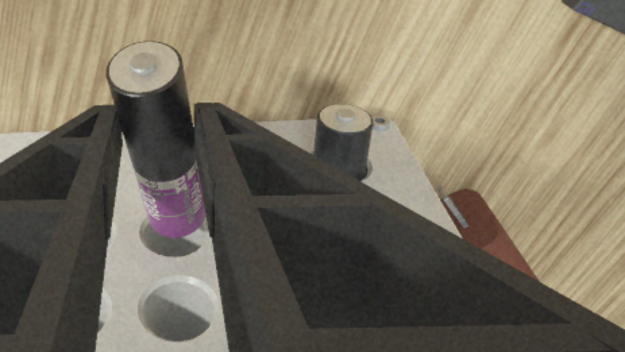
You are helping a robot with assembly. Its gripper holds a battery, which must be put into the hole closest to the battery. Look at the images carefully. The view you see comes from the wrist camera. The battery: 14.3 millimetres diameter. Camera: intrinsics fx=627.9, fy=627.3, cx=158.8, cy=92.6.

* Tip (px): (177, 212)
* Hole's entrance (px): (174, 230)
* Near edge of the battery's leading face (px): (179, 238)
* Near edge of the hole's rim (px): (175, 253)
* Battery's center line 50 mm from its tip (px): (143, 66)
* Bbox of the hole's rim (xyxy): [143, 209, 206, 253]
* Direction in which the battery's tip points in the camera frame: [0.14, 0.67, 0.73]
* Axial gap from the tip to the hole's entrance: 5.7 mm
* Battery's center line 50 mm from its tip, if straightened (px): (169, 23)
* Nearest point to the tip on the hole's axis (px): (174, 213)
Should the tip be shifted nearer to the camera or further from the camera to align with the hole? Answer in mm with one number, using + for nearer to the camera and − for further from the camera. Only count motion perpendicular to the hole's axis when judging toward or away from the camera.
0.3
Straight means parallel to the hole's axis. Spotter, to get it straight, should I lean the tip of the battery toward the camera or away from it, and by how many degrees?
Toward the camera, 15°
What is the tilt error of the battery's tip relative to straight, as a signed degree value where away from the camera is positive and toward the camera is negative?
+15°
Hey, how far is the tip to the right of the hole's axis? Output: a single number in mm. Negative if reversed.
0.8
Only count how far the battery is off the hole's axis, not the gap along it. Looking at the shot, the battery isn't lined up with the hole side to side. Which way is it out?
Right
